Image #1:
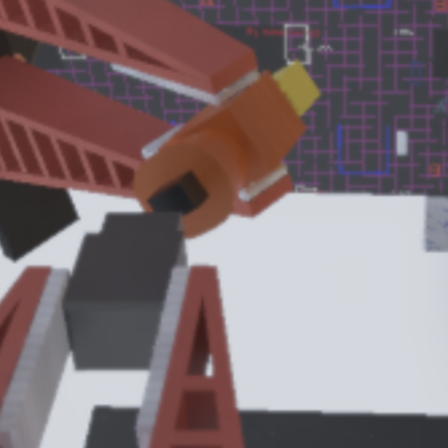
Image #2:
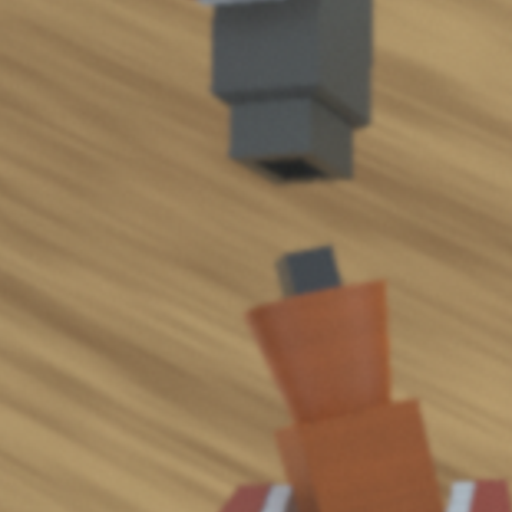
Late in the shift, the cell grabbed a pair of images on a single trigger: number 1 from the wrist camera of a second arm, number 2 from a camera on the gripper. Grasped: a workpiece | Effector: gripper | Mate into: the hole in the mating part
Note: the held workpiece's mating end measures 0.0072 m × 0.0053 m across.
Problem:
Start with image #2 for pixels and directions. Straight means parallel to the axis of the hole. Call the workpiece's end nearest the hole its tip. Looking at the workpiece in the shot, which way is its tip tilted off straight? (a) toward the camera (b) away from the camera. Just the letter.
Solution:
a
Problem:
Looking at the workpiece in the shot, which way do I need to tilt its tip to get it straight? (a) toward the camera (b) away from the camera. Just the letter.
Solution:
b
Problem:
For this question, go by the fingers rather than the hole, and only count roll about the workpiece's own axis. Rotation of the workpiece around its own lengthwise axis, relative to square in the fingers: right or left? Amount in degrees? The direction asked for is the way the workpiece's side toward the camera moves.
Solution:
Right, 25.2°
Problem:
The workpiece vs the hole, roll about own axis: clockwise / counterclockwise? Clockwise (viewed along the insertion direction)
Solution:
Clockwise
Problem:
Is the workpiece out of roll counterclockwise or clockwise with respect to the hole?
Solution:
Clockwise
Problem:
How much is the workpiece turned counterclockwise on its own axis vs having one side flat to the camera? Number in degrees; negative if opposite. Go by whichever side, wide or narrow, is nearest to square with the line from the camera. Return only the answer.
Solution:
-11.5
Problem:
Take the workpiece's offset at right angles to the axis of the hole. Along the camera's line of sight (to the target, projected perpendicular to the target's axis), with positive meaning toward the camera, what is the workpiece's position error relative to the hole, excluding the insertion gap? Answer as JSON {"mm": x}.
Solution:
{"mm": -2.0}
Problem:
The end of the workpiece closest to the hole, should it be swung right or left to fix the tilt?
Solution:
It should be swung right.
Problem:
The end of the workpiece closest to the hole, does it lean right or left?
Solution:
It leans left.
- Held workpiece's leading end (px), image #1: (171, 205)
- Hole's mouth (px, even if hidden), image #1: (147, 237)
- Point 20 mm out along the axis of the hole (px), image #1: (166, 165)
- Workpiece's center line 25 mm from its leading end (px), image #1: (227, 146)
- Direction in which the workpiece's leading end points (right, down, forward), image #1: [-0.24, 0.39, -0.89]
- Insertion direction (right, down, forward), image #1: [0.00, 0.55, -0.83]
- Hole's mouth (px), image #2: (292, 169)
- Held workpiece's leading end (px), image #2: (302, 252)
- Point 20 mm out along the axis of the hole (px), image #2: (289, 346)
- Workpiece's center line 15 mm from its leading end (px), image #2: (335, 382)
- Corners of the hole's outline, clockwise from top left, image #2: (253, 161), (301, 158), (330, 176), (284, 180)
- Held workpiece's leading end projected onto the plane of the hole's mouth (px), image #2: (303, 174)
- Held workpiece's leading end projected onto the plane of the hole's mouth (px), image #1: (162, 238)
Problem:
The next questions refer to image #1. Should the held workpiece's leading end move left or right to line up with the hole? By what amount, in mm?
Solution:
Left, 2.3 mm
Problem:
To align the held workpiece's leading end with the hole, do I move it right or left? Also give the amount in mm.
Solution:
Left, 2.3 mm
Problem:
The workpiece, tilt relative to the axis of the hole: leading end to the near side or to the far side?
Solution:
Near side
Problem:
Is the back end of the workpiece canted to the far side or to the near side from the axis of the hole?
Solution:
Far side
